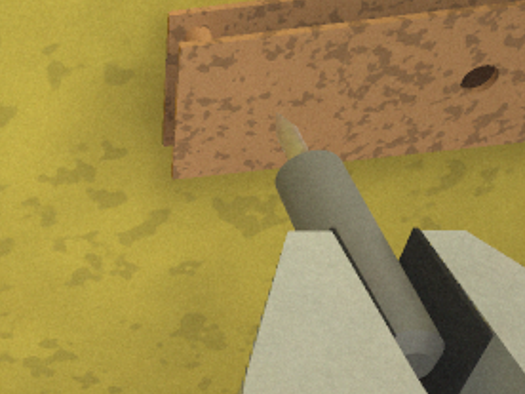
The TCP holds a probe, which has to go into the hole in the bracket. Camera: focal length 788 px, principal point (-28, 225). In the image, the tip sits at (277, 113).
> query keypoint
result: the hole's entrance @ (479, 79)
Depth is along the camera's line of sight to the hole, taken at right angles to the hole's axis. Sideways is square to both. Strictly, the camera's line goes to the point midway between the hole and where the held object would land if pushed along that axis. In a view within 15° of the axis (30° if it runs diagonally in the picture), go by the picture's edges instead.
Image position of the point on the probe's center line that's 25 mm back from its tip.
(325, 209)
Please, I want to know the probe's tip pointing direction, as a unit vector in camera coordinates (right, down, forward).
[-0.02, -0.69, 0.72]
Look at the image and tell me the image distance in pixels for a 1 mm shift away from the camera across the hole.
3.7
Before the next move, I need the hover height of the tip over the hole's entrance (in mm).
10 mm
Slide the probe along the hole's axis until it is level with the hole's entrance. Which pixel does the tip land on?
(263, 81)
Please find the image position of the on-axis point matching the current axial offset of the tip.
(504, 111)
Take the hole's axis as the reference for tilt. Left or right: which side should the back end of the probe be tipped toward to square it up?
Left
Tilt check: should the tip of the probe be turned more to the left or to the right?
right
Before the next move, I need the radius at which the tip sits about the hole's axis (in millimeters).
40 mm
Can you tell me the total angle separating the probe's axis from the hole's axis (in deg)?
3 degrees
